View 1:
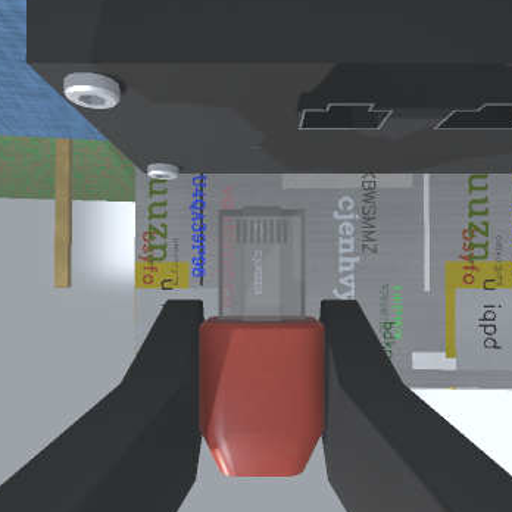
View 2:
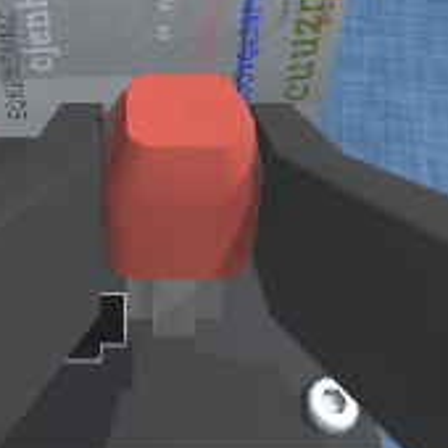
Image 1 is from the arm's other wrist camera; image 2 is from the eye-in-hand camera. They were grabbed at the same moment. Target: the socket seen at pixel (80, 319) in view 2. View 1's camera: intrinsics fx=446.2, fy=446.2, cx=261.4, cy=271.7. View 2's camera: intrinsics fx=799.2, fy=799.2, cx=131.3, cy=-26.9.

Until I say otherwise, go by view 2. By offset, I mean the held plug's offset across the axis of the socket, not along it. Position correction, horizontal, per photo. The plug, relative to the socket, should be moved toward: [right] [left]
Left

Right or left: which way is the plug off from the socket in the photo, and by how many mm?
Right, 12.4 mm

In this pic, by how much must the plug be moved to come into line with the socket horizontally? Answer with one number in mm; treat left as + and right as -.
+12.4 mm

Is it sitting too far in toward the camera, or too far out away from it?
Too far in toward the camera

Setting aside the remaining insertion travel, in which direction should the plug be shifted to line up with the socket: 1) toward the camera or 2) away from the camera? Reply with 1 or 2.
2

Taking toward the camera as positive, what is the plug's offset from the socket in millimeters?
5.3 mm
